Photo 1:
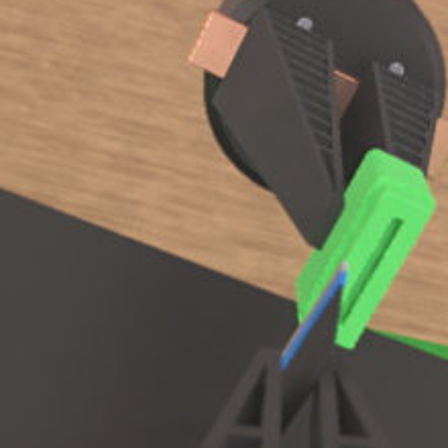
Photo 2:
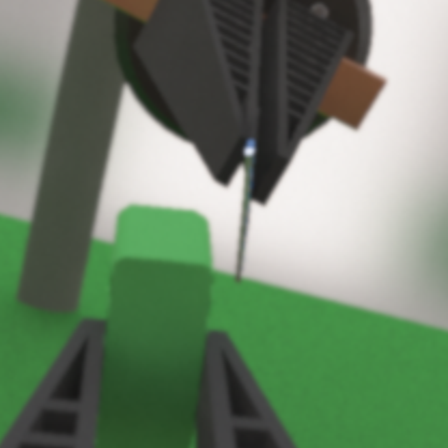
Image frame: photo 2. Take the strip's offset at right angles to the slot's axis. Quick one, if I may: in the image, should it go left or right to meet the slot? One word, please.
left
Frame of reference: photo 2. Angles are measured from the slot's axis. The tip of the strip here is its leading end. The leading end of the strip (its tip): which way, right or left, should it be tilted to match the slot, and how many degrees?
Right, 6.6°
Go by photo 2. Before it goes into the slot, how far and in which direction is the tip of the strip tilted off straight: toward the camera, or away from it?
4.1° toward the camera
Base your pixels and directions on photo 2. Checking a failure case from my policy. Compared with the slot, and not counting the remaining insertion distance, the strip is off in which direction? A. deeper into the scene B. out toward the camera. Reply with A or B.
A
